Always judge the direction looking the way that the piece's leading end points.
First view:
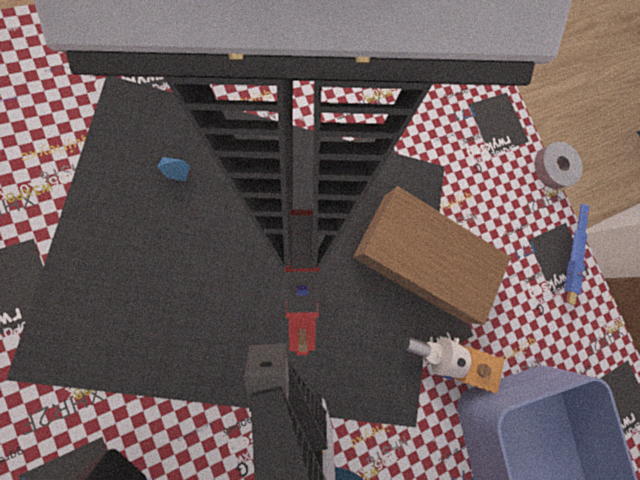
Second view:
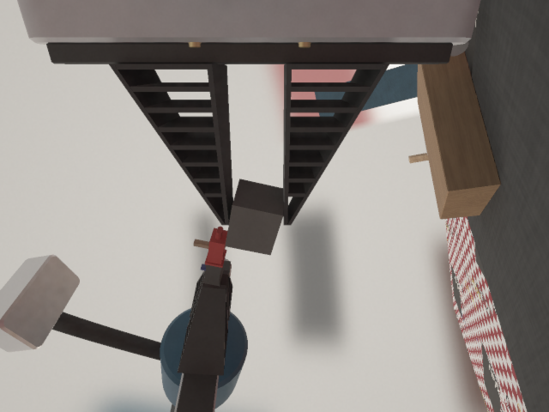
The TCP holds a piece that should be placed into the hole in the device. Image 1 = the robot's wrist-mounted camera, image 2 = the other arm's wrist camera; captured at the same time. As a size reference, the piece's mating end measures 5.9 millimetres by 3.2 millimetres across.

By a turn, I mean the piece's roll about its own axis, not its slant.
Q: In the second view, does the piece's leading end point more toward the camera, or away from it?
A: Toward

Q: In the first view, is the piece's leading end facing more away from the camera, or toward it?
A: Away

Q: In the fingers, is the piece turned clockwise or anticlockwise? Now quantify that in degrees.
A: Anticlockwise, 5°
